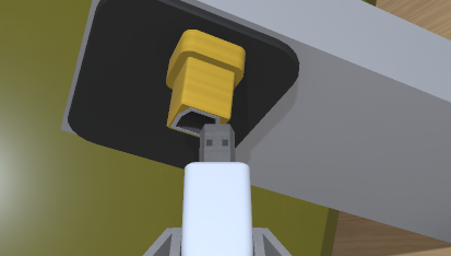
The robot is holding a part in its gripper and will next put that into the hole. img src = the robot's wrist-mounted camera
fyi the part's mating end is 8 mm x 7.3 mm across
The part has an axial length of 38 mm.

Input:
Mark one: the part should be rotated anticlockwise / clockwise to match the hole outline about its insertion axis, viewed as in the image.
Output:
clockwise

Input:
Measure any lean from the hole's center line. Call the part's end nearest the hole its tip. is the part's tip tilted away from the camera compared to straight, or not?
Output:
yes

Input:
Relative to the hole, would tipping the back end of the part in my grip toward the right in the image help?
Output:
No

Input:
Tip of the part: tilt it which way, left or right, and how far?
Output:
5° to the right

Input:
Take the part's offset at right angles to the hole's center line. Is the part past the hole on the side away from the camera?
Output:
Yes

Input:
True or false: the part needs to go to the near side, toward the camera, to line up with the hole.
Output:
True

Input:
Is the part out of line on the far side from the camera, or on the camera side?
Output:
On the far side from the camera, 1.9 mm.

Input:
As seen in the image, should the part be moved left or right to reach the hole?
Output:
Left
